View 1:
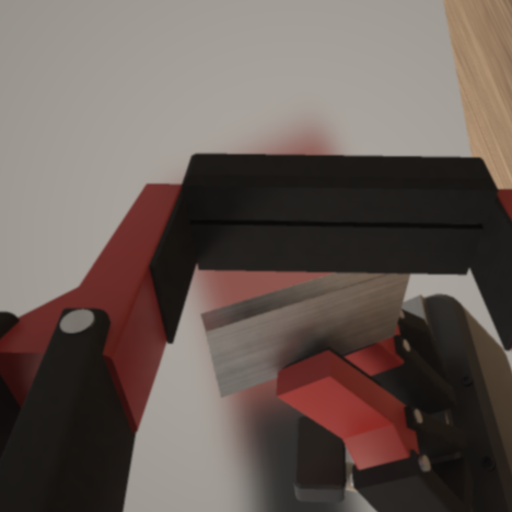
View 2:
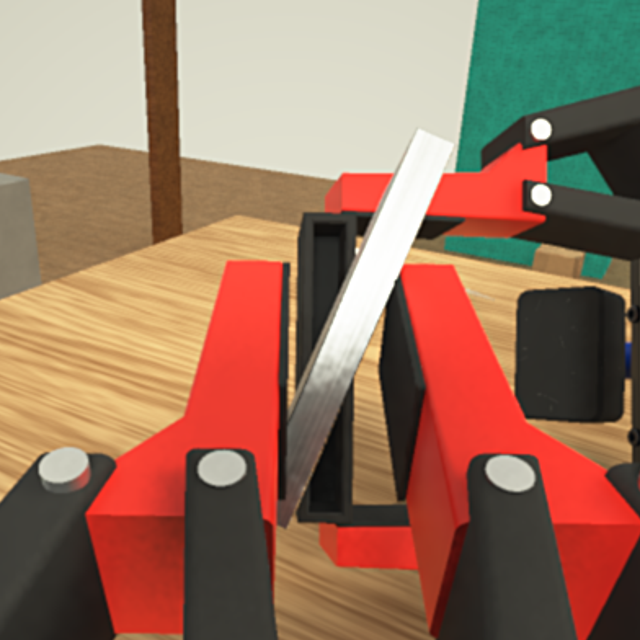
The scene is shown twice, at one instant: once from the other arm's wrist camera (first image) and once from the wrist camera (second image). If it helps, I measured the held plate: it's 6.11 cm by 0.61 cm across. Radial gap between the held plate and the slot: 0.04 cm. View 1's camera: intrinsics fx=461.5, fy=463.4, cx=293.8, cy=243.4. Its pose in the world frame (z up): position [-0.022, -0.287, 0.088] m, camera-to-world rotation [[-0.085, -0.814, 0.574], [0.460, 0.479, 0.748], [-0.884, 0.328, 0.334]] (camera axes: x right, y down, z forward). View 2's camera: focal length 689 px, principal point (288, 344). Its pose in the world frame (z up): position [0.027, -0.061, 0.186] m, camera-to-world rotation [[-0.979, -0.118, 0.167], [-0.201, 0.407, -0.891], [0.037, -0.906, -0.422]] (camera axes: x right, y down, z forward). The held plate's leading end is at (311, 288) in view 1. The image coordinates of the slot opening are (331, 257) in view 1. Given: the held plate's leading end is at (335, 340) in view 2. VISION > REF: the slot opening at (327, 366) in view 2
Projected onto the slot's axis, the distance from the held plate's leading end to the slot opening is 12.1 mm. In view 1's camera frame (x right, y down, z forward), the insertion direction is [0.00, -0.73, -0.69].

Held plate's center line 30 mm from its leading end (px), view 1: (308, 348)
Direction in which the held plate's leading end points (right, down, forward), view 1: [0.00, -0.70, -0.71]
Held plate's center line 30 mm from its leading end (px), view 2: (349, 329)
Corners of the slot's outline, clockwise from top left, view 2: (314, 222), (346, 223), (341, 513), (309, 512)
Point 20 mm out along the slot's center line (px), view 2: (338, 364)
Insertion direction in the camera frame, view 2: [-0.04, 0.05, 1.00]
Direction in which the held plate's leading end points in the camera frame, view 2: [0.00, 0.05, 1.00]
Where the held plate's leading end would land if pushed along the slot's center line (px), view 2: (329, 343)
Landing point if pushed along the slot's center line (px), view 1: (312, 257)

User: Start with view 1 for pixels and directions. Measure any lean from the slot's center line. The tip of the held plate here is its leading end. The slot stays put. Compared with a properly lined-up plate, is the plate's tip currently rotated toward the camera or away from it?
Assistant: The tip is rotated 2° toward the camera.

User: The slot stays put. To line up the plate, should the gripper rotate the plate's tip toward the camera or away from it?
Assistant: Rotate the tip 2° away from the camera.

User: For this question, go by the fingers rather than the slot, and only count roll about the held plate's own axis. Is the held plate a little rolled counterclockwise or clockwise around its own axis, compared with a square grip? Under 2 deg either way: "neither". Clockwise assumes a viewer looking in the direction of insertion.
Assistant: Clockwise

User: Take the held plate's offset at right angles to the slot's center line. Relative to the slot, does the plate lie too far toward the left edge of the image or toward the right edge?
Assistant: It lies too far toward the left edge.

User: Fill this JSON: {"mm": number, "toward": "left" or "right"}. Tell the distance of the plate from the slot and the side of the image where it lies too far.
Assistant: {"mm": 5, "toward": "left"}

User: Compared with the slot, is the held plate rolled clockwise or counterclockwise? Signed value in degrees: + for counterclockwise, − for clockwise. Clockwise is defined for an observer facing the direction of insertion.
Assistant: -23

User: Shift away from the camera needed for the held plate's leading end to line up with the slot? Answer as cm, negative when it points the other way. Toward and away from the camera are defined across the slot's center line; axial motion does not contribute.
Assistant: 0.1

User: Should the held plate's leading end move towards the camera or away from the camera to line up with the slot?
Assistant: Away

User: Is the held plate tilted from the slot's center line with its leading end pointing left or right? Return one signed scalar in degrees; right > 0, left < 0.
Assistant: 0

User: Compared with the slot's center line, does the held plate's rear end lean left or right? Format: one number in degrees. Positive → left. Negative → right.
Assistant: 0

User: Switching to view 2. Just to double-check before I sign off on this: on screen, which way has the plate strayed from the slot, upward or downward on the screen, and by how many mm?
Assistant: Upward, 5 mm

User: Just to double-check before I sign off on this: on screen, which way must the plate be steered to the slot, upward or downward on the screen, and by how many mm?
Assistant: Downward, 5 mm
